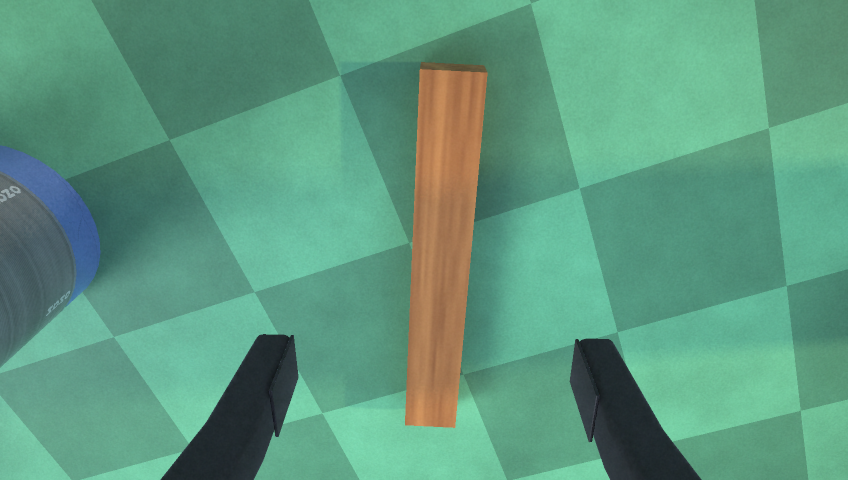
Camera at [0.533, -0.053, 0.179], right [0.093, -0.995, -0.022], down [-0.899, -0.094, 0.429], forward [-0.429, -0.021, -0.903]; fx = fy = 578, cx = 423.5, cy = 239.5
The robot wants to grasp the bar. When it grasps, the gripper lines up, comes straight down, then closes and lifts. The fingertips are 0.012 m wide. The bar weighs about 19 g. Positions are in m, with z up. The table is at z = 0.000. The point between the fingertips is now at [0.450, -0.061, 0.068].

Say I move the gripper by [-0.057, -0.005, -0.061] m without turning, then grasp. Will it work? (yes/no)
yes

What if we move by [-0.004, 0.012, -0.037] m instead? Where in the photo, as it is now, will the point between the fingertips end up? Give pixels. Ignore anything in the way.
[391, 288]
